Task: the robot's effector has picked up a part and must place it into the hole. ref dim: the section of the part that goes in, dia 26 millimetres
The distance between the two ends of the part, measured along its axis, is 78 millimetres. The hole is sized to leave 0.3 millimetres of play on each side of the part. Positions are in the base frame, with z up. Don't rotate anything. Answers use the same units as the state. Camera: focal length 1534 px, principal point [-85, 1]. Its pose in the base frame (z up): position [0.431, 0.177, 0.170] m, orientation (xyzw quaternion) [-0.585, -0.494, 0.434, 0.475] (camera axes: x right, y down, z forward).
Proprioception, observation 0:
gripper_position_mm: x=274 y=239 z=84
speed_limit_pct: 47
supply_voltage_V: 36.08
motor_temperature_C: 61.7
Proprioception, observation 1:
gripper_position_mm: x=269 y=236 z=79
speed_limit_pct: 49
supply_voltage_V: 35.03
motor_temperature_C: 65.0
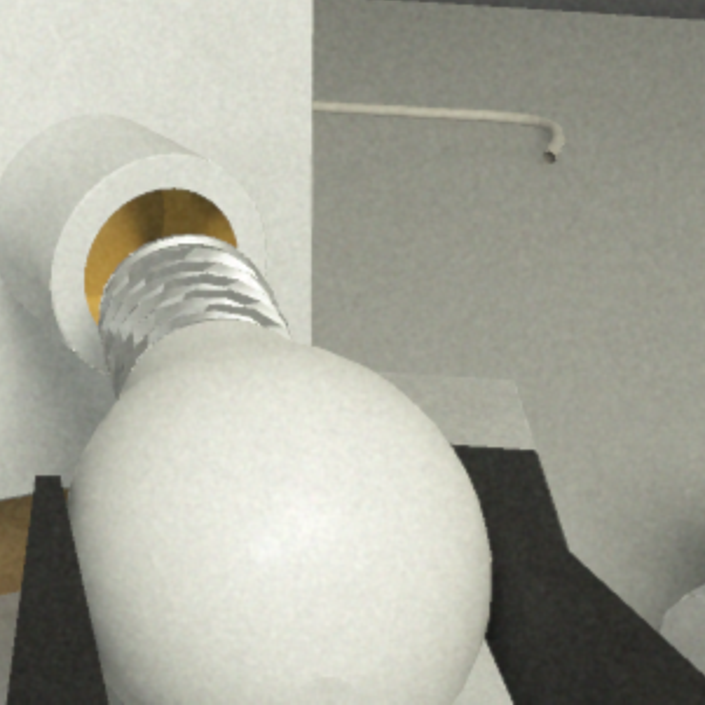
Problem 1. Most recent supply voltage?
35.03 V
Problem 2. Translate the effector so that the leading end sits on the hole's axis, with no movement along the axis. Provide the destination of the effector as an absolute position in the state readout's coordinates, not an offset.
x=268 y=239 z=80
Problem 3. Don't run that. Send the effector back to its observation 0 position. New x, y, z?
x=274 y=239 z=84
